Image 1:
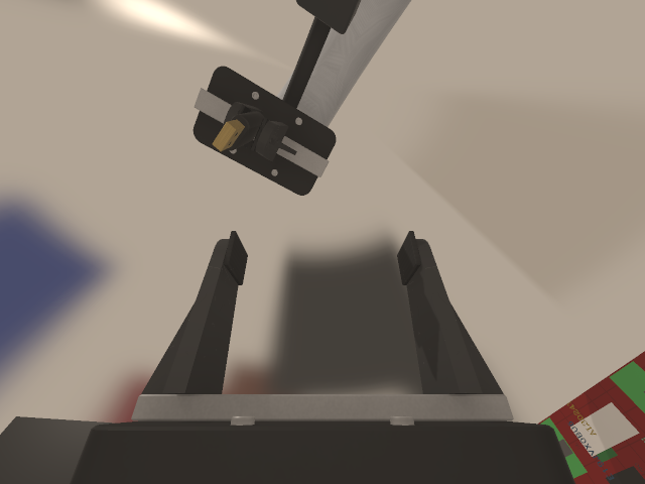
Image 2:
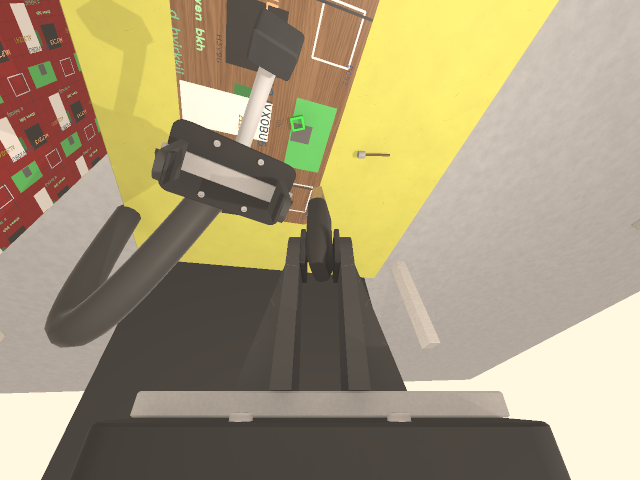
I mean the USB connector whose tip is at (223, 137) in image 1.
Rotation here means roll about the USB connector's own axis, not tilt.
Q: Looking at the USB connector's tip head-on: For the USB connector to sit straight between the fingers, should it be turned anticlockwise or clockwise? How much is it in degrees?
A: 14° anticlockwise
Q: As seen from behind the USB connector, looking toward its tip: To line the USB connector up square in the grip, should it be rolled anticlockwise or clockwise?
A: clockwise
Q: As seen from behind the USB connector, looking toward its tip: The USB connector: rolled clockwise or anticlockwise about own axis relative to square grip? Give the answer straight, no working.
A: anticlockwise
